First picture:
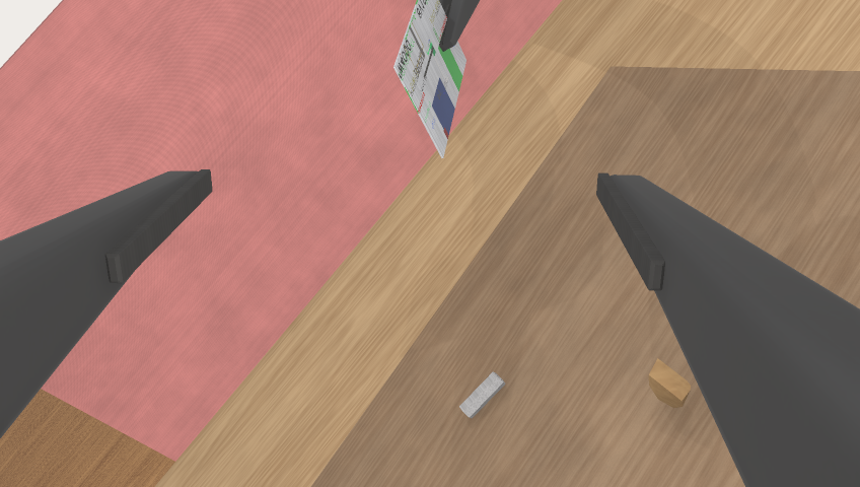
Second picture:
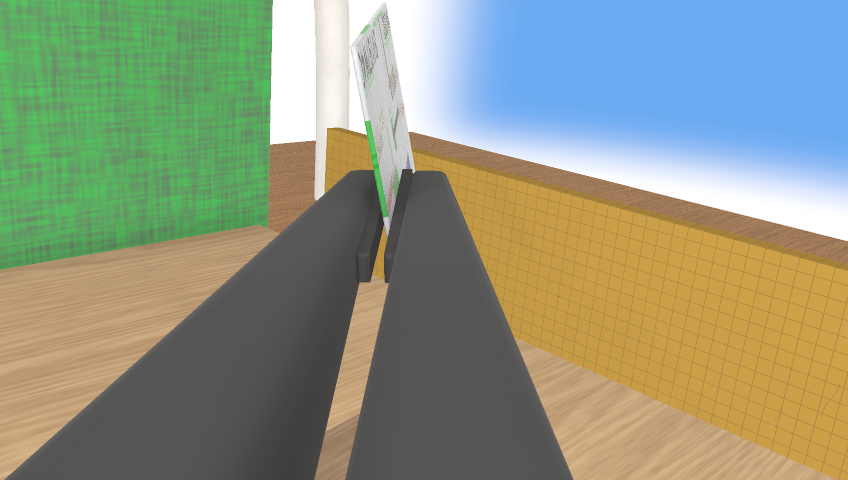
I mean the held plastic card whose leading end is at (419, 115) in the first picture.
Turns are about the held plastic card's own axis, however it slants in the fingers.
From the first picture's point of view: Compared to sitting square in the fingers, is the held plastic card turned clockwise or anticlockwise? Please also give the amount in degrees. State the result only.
clockwise, 9°

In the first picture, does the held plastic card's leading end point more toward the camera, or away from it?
toward

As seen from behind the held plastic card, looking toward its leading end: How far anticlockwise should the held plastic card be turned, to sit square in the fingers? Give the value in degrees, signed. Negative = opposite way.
-9

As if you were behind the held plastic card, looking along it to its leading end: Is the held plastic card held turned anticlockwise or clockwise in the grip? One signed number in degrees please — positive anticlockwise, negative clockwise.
9
